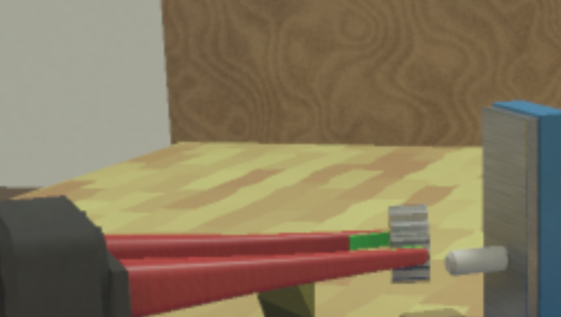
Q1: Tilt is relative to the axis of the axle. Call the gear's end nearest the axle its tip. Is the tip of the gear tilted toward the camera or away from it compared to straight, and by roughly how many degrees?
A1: Toward the camera, 17°
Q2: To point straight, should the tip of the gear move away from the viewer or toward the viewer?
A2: away
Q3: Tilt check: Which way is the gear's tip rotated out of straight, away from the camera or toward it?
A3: The tip is rotated 17° toward the camera.
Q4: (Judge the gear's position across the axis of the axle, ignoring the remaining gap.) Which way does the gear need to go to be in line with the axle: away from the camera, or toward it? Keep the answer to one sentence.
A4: It needs to go away from the camera.
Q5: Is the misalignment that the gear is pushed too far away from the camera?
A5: No
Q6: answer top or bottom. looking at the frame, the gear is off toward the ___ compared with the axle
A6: top
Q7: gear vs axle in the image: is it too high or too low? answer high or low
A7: high
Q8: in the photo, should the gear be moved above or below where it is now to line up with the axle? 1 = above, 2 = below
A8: 2
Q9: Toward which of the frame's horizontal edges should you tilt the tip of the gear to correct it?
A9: Toward the top edge
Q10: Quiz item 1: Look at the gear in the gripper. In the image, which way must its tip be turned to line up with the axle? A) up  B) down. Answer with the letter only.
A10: A
